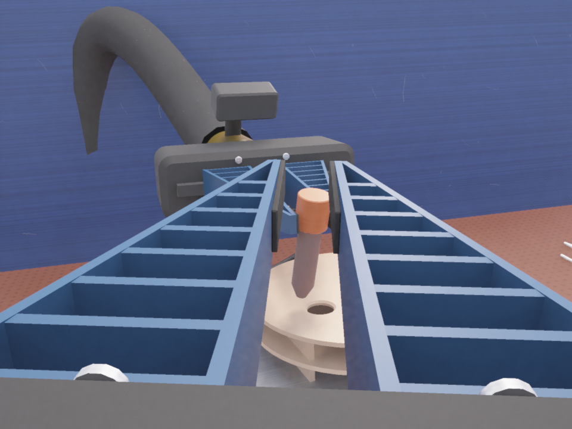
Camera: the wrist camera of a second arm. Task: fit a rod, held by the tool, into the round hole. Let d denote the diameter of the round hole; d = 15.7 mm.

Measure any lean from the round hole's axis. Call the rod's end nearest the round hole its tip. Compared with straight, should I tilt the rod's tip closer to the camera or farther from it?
Closer to the camera.
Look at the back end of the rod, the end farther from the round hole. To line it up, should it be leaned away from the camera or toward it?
Away
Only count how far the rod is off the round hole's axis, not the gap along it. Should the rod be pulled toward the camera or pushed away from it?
pushed
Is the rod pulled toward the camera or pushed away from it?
pulled
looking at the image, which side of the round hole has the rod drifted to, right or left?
left
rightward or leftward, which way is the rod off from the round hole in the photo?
leftward
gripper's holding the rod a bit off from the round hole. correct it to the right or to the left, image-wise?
to the right
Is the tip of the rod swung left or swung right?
It's swung left.
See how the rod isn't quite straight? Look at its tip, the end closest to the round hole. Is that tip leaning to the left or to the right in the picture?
Left
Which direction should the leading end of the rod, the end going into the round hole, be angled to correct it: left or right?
right
